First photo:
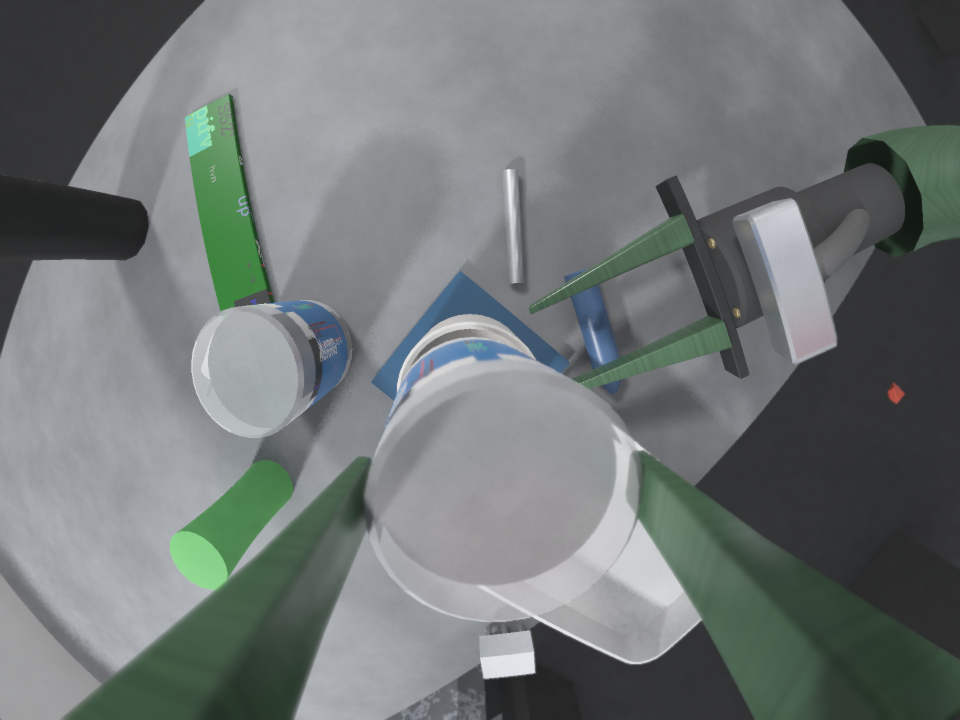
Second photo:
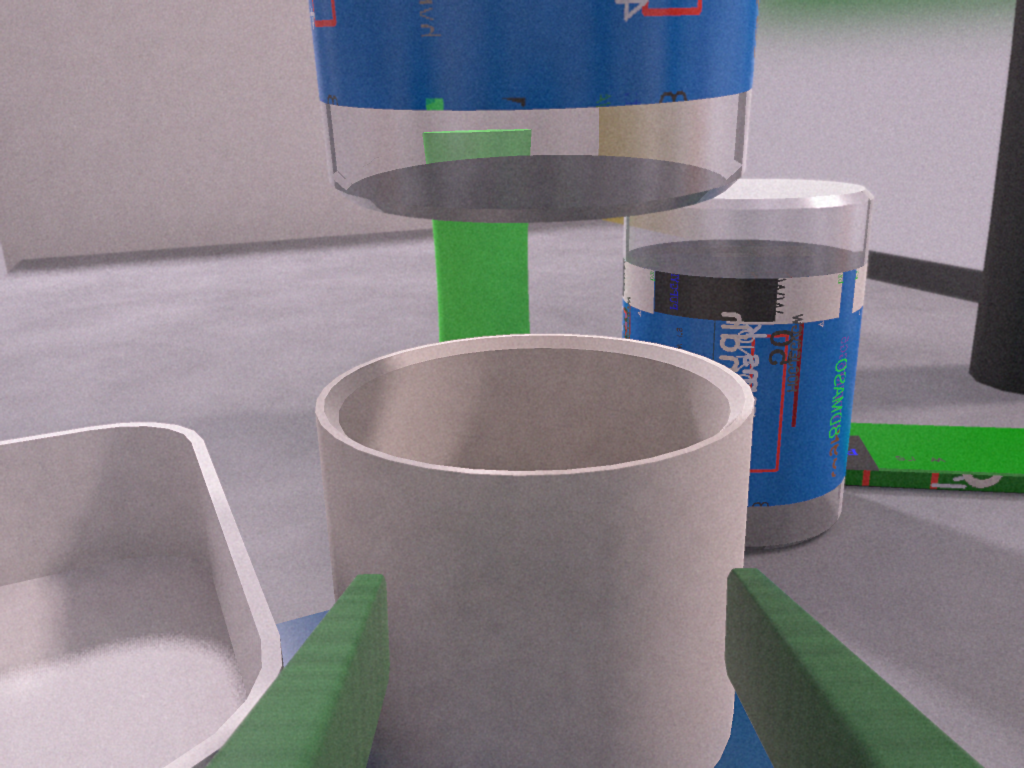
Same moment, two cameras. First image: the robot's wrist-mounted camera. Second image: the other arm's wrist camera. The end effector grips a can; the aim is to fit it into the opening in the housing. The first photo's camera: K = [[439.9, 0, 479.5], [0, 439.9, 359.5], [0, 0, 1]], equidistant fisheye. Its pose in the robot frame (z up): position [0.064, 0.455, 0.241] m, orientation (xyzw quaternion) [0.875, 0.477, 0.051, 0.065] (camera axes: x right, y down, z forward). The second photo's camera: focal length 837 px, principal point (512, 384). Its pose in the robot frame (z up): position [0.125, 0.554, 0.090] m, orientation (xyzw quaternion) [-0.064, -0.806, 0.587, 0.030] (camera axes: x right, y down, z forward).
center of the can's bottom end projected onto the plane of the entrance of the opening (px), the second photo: (539, 388)
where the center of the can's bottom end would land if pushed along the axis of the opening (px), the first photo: (471, 393)
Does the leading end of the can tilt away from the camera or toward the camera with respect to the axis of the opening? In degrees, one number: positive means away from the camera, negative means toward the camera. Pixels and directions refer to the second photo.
5
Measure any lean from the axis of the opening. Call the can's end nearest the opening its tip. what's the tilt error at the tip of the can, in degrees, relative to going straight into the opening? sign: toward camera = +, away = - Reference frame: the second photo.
-5°
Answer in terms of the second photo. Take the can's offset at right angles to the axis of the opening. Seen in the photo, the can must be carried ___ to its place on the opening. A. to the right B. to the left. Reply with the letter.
B
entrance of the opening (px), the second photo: (532, 387)
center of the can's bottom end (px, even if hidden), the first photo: (472, 413)
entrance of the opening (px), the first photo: (470, 396)
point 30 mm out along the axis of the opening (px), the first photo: (471, 415)
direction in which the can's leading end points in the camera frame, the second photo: [0.03, 0.92, 0.39]
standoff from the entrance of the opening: 31.7 mm
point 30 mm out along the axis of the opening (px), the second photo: (529, 193)
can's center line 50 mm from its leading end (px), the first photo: (489, 459)
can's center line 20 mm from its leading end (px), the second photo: (533, 32)
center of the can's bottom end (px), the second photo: (535, 182)
